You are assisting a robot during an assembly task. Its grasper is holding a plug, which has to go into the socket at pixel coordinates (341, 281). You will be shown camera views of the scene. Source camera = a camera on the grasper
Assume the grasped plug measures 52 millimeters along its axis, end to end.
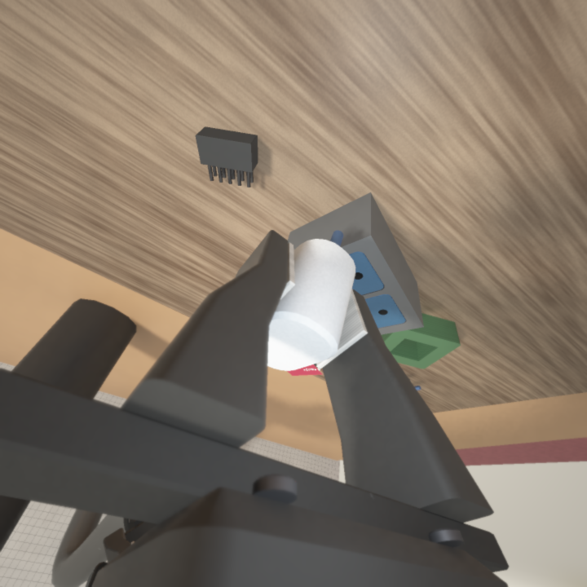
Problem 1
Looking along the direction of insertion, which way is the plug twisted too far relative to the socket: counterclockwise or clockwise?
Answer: counterclockwise

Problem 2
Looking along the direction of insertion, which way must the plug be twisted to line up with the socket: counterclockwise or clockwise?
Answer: clockwise

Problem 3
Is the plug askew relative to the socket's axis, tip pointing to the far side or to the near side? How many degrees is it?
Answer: 3° to the far side

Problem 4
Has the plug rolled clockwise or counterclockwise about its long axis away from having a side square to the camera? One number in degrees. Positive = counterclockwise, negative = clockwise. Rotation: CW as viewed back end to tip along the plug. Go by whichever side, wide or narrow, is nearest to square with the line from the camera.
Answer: -26

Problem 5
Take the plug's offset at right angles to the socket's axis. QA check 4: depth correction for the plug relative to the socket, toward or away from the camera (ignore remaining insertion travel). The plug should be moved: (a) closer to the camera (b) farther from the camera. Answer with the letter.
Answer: b

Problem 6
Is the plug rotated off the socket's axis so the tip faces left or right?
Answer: Right

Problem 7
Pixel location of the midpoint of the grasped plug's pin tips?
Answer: [322, 246]

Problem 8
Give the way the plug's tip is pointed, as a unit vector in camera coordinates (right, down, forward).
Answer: [0.30, -0.71, 0.64]

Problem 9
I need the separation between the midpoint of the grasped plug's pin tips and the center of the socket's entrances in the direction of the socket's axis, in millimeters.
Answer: 8.7

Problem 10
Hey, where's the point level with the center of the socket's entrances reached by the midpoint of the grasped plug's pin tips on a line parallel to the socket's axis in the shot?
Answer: [324, 233]

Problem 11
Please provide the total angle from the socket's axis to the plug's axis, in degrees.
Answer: 8
